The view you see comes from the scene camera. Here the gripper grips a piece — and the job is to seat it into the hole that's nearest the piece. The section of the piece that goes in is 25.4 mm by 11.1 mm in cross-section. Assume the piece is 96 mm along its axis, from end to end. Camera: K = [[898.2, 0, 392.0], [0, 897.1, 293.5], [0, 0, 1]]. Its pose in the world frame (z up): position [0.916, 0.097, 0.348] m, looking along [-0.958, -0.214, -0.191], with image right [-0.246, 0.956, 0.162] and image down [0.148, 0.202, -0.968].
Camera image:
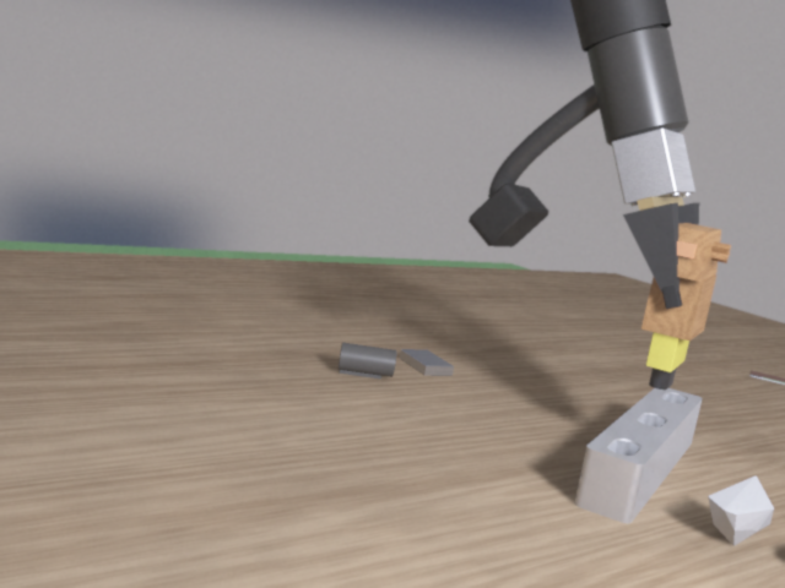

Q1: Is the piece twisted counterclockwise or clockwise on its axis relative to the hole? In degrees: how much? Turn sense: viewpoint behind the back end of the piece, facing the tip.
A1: 0°
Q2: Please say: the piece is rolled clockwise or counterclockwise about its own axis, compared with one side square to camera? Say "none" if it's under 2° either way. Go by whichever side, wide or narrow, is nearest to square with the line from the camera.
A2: Clockwise
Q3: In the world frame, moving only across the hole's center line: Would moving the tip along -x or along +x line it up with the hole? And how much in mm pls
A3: Unclear from this view: somewhere between 6.0 mm -x and 6.0 mm +x. I'd look again from closer, or from another side.
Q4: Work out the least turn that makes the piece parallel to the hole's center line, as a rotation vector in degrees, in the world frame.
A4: [0, 0, 0]
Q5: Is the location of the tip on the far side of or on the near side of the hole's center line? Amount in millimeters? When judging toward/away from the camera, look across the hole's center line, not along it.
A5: Unclear from this view: probably between 2.0 mm to the near side and 10.0 mm to the far side. I'd look again from closer, or from another side.
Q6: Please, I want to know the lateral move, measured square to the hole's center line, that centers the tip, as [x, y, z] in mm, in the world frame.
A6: [0.0, 0.0, 0.0]
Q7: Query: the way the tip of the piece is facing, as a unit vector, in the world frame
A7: [0.00, 0.00, -1.00]
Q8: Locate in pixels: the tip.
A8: (660, 384)
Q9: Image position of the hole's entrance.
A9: (652, 419)
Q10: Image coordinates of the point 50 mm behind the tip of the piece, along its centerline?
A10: (679, 303)
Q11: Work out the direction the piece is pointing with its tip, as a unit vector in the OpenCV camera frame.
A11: [-0.16, 0.97, 0.19]
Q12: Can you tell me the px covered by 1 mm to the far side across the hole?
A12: 0.4
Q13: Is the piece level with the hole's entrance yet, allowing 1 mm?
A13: No
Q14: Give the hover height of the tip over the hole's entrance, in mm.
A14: 22.0 mm
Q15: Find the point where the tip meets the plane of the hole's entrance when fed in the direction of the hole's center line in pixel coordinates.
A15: (652, 419)
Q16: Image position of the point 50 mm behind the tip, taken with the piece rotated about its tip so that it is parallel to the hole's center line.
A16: (679, 303)
